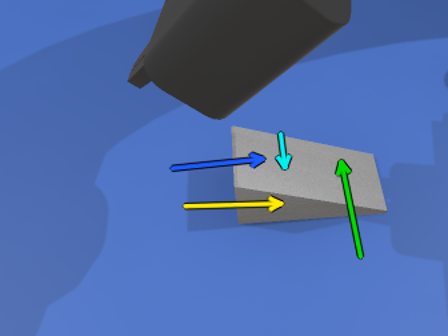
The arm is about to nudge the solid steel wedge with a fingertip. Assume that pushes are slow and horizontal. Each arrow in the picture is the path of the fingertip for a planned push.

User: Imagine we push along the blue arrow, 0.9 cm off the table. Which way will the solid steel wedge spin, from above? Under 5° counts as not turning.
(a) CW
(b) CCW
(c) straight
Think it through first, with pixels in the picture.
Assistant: The push goes from (172, 168) to (262, 159).
In the picture, it goes mostly right.
The center of mass is at (288, 178). Projected to the push's height, it's at (287, 183).
The push's line passes above the center of mass.
Pushing right, above the center of mass, turns it clockwise.
Answer: a
